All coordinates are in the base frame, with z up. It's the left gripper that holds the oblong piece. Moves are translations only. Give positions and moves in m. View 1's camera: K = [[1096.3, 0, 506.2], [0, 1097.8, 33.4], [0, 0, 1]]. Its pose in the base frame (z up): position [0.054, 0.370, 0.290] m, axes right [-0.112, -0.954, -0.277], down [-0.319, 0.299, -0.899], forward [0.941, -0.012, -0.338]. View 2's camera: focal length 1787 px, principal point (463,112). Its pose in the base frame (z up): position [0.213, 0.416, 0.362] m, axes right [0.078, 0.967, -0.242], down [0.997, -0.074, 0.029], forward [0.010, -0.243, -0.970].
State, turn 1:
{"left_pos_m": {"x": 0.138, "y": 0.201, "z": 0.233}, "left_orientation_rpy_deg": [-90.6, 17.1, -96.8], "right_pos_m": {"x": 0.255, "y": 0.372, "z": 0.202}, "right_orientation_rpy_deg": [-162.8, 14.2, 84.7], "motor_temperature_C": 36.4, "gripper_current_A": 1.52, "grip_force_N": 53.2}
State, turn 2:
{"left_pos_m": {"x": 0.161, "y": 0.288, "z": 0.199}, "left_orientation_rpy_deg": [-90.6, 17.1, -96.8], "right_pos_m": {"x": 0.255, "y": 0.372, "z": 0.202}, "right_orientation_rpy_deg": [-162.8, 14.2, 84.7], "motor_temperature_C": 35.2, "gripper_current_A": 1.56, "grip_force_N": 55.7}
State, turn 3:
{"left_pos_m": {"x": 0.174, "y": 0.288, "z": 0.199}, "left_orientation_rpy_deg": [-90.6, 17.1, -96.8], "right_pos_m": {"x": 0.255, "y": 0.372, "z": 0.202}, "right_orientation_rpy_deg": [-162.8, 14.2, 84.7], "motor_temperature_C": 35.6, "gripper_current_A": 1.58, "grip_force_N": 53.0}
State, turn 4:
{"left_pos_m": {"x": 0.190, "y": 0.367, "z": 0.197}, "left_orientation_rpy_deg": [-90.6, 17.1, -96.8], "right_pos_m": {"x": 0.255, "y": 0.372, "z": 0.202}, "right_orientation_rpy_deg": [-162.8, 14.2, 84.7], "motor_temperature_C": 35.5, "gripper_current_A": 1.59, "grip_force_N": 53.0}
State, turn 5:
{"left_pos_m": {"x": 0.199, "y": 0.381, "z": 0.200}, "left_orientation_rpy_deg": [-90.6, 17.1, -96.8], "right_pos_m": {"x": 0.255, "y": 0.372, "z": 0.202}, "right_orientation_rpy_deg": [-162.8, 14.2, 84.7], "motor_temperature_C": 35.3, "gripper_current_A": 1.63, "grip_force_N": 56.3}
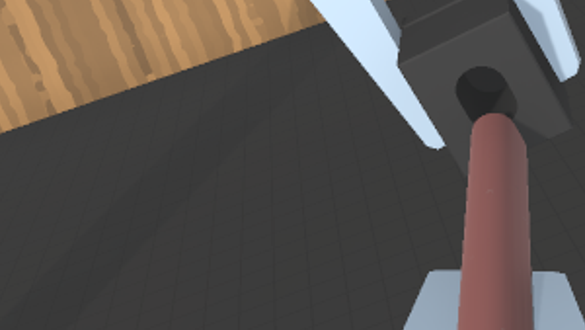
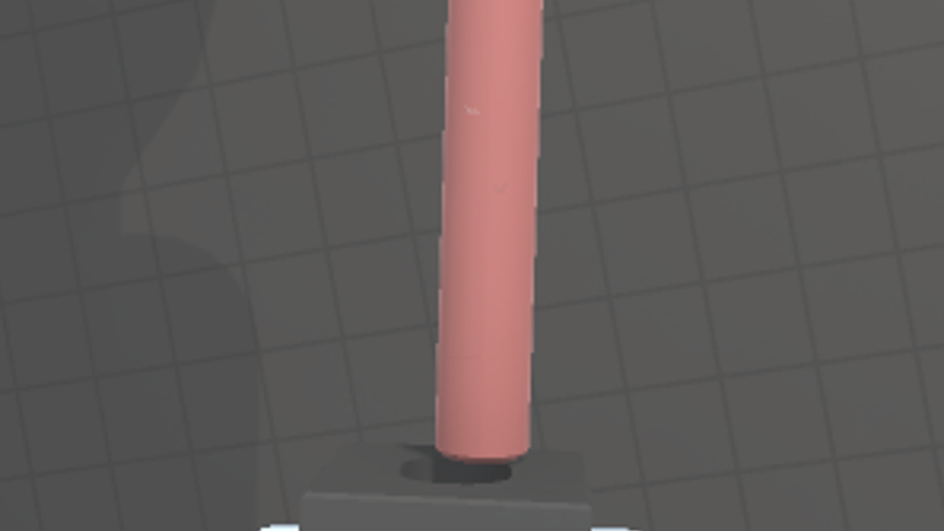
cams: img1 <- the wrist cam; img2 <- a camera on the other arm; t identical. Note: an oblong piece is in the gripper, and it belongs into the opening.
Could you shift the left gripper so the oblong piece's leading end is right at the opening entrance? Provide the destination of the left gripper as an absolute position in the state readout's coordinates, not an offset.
{"x": 0.199, "y": 0.381, "z": 0.209}
